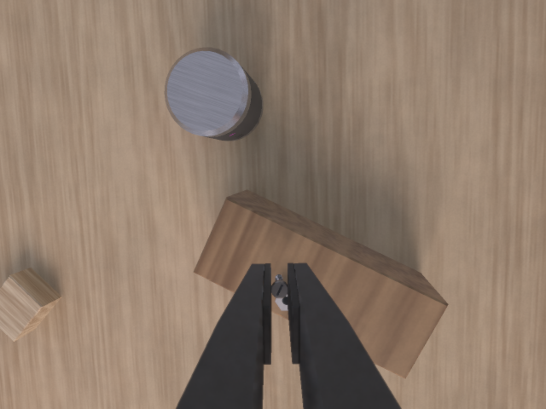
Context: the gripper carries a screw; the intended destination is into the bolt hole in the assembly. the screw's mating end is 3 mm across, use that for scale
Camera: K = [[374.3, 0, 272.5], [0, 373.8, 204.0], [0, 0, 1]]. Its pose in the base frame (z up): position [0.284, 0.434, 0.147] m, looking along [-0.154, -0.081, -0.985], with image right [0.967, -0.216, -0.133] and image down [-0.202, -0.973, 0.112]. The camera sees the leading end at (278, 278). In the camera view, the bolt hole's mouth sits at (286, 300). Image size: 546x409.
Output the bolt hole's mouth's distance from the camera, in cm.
15.3 cm

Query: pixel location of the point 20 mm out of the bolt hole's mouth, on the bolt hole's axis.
(280, 322)

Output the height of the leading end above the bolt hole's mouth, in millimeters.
2.7 mm

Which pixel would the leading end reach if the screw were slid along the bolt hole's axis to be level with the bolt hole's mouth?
(279, 275)

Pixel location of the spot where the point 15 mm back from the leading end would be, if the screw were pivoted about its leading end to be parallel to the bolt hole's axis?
(273, 291)

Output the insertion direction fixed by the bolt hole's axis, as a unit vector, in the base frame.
[0.00, 0.00, -1.00]

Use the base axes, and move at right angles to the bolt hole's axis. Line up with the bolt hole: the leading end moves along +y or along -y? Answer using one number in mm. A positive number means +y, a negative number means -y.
-10.4

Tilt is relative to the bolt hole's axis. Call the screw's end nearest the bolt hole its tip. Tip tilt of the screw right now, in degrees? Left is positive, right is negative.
+5°

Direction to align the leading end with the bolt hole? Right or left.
right

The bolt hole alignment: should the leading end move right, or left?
right

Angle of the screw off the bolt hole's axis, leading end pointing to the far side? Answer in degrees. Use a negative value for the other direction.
10

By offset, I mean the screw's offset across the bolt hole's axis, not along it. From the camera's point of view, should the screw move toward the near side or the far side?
Toward the far side.

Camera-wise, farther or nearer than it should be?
Nearer

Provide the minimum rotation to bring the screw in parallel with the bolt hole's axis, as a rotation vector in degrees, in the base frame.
[7, -9, 0]
